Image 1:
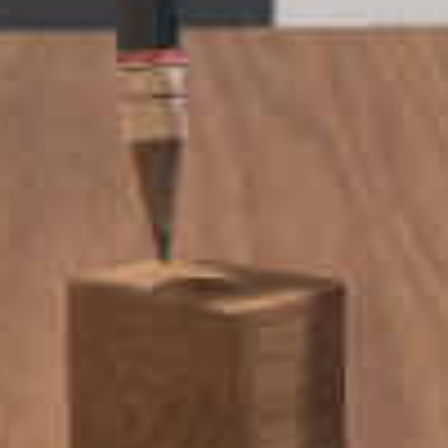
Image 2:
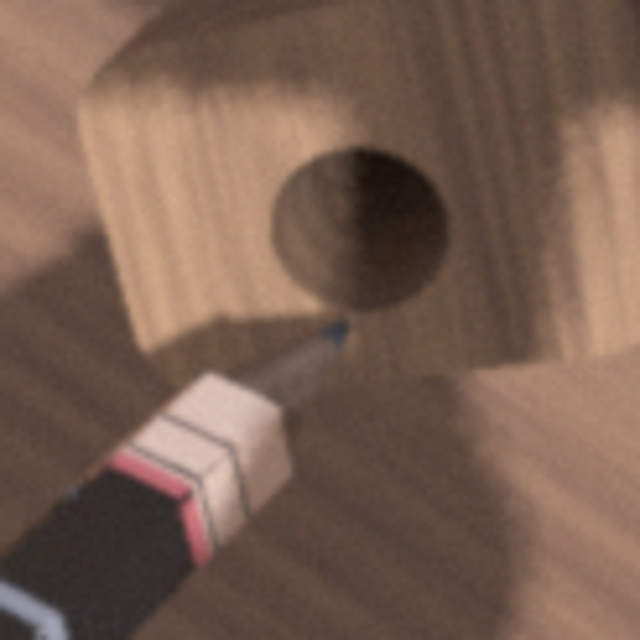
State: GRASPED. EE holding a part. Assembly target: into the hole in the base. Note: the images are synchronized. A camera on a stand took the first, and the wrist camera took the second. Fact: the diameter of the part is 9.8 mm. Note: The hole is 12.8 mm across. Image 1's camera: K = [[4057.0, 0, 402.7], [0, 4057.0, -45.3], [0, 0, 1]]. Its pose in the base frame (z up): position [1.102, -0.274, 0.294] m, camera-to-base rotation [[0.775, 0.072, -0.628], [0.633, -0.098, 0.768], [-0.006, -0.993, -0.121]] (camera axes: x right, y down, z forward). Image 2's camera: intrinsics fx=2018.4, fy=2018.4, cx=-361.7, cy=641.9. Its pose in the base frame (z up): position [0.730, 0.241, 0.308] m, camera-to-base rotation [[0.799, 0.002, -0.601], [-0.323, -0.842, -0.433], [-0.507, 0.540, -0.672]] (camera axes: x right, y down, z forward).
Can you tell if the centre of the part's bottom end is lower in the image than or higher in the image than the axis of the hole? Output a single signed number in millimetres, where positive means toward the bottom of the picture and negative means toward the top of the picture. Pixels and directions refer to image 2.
+5.4

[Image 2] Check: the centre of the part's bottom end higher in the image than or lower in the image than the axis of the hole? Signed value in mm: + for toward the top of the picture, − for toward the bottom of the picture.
-5.4
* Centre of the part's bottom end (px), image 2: (345, 325)
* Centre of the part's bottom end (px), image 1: (164, 265)
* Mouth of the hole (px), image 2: (358, 231)
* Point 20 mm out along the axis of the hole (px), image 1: (191, 158)
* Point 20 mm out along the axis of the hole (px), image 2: (277, 353)

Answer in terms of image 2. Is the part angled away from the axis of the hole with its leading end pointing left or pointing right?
Right

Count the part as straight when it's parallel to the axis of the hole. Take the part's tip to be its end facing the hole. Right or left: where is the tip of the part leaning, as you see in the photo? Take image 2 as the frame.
right
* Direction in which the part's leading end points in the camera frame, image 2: [0.62, -0.49, 0.61]
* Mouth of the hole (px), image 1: (192, 285)
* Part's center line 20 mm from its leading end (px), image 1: (155, 135)
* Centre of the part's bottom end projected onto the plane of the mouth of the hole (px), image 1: (164, 290)
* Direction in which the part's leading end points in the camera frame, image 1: [0.07, 1.00, 0.00]
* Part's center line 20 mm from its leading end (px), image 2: (222, 443)

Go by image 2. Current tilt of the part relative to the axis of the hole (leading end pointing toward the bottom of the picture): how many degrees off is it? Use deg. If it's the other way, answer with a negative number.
0
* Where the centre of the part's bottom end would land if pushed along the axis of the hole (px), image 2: (360, 302)

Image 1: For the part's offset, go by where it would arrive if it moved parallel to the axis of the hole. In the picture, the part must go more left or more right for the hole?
More right
